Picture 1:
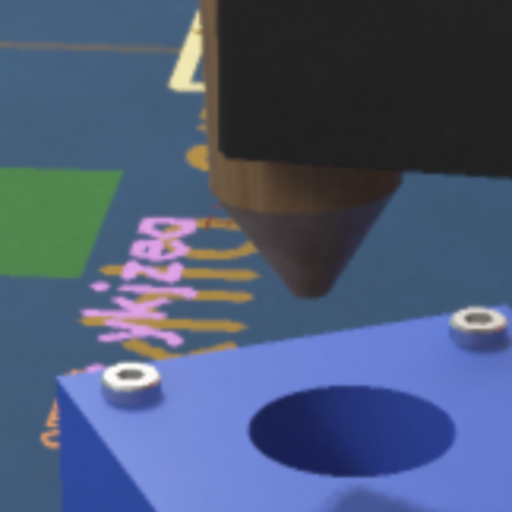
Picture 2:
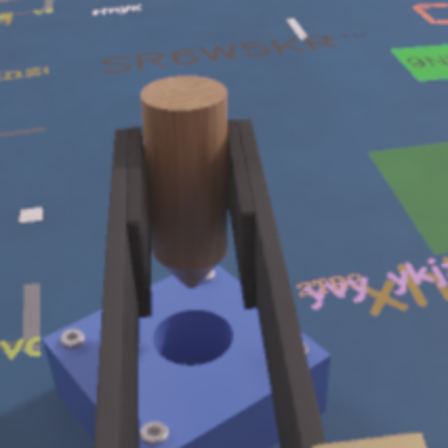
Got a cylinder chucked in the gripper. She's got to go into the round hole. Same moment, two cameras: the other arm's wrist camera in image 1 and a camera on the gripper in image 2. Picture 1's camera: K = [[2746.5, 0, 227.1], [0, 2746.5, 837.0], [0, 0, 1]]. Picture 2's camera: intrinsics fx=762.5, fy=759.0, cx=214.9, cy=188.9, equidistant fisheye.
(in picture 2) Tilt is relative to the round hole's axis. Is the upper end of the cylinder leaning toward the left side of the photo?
No
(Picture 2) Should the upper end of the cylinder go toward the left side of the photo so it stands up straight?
Yes
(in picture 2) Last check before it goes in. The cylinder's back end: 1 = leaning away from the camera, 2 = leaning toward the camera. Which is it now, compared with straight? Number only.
1
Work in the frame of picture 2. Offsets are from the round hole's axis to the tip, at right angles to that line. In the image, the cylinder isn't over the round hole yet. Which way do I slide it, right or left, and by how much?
Left, 0.8 mm
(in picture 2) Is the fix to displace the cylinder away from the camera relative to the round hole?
No
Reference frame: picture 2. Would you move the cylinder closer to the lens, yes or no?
Yes
